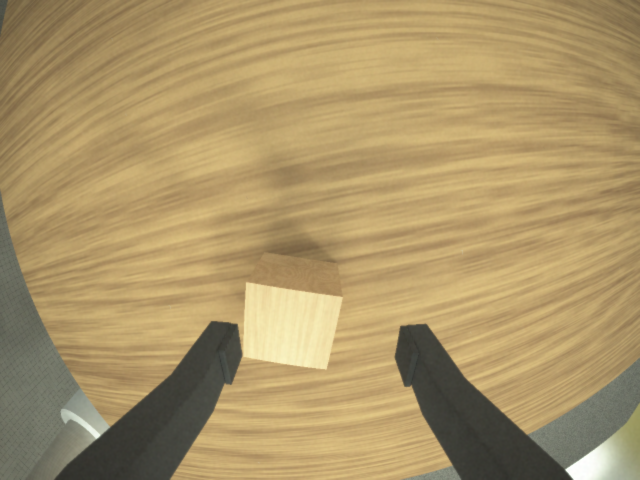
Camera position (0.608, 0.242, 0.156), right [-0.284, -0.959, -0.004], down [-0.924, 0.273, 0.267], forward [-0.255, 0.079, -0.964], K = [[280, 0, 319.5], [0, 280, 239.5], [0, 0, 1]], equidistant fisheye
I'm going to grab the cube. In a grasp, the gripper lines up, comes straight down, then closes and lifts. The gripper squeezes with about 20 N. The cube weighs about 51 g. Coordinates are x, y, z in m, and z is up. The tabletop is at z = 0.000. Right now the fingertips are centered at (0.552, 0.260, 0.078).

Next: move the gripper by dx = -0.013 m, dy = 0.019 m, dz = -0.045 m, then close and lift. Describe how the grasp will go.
It's held firmly, and lifts cleanly.
